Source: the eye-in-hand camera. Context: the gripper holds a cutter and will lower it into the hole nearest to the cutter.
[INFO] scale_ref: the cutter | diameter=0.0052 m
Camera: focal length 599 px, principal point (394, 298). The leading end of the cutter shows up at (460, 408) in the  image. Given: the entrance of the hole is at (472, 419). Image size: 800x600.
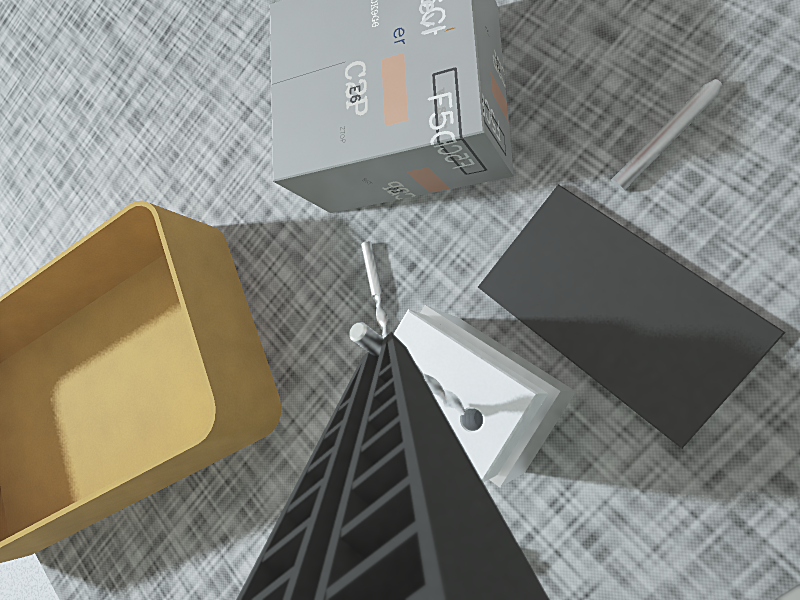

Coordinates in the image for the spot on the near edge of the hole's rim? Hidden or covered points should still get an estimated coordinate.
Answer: (482, 418)
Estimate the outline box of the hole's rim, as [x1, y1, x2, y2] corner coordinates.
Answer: [461, 408, 482, 431]
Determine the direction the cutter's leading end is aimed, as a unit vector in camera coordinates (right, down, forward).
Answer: [0.51, 0.46, 0.73]
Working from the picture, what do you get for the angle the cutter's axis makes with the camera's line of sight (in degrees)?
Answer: 32°
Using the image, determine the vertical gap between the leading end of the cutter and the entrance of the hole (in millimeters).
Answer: 2.8 mm
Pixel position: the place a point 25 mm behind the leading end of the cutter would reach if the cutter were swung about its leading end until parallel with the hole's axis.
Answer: (434, 410)
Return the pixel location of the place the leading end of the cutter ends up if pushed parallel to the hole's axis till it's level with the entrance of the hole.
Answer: (463, 408)
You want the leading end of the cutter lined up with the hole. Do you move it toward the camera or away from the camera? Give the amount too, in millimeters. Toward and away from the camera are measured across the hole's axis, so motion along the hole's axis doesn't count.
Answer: toward, 2.5 mm
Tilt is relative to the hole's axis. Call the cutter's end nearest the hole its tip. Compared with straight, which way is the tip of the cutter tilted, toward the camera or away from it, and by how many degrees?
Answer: Toward the camera, 7°
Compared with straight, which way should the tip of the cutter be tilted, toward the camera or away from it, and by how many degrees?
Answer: Away from the camera, 7°
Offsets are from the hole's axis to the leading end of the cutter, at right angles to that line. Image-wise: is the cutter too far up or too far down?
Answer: Too far up
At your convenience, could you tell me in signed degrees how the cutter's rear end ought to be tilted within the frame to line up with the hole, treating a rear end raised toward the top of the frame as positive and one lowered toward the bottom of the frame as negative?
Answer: -21°
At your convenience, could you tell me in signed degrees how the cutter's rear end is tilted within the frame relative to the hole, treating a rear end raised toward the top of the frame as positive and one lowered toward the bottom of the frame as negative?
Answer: +21°
